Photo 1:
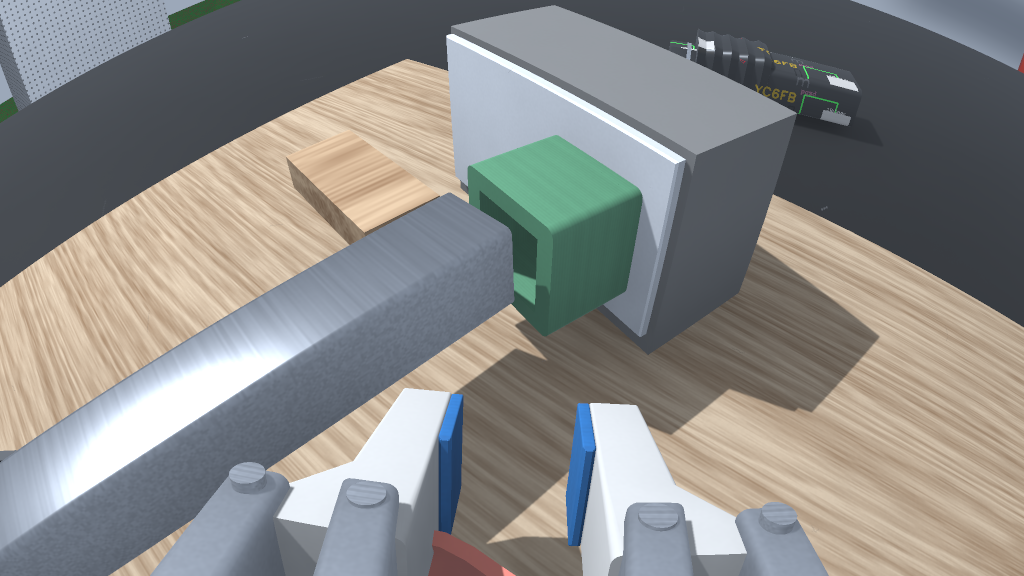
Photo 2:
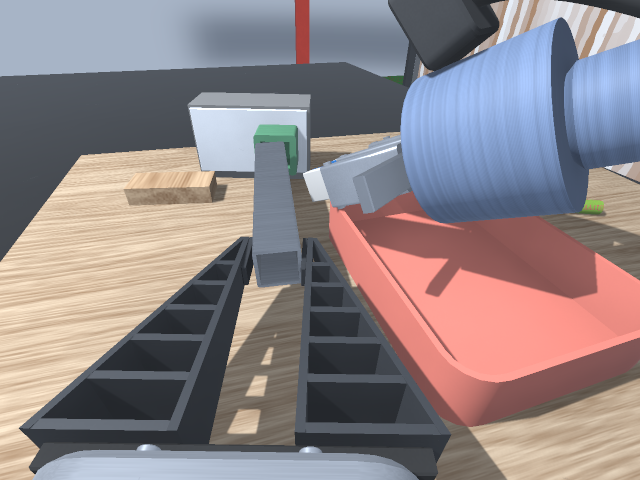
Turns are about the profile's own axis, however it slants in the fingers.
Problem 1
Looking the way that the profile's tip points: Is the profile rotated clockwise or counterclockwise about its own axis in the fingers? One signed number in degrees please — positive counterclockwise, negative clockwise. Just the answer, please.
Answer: 2.1
